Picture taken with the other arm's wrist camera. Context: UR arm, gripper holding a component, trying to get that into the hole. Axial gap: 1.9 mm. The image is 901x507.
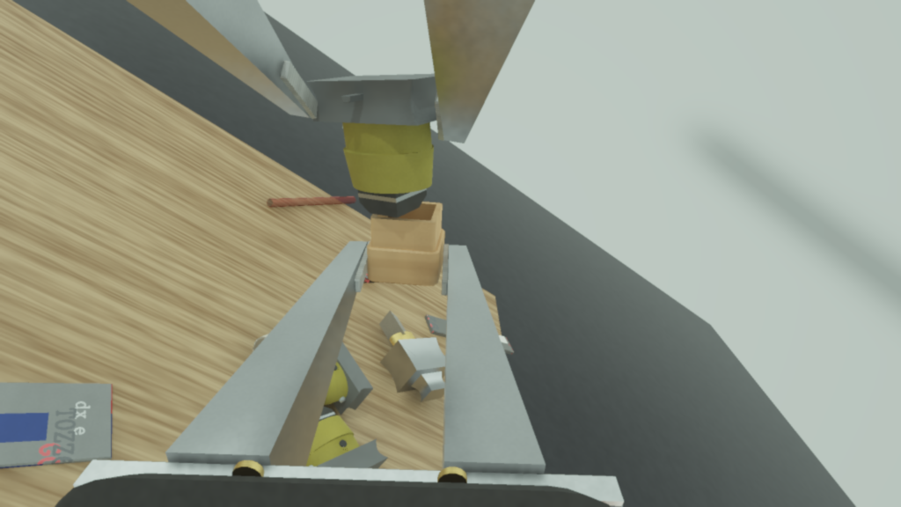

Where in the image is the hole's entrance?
(408, 210)

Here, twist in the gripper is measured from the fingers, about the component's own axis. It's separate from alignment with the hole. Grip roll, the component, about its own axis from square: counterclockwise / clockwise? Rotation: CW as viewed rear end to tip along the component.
clockwise

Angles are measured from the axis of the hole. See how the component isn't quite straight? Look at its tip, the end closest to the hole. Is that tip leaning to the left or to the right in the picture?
Right

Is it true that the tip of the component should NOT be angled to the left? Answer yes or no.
no

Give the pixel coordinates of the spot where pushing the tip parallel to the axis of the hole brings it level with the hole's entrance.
(394, 215)

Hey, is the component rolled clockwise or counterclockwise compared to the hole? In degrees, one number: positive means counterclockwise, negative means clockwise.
-29

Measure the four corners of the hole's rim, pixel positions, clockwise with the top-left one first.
(387, 200), (436, 204), (430, 220), (376, 216)

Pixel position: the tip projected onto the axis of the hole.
(408, 205)

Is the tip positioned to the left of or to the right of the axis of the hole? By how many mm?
left, 4.8 mm

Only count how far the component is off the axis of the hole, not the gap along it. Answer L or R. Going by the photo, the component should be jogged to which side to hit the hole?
R

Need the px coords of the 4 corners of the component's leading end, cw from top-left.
(370, 213), (392, 203), (419, 207), (397, 217)

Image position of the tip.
(394, 210)

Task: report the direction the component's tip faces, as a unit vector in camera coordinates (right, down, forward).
[0.06, 0.92, 0.39]

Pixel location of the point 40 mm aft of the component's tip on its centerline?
(381, 91)

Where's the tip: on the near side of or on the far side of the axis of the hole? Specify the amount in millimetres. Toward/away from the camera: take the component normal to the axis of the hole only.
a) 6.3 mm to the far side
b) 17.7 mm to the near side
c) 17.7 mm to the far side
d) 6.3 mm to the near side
d

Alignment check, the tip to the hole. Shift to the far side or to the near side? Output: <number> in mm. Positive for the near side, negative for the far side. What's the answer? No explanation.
-6.3

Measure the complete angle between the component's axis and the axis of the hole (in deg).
6 degrees
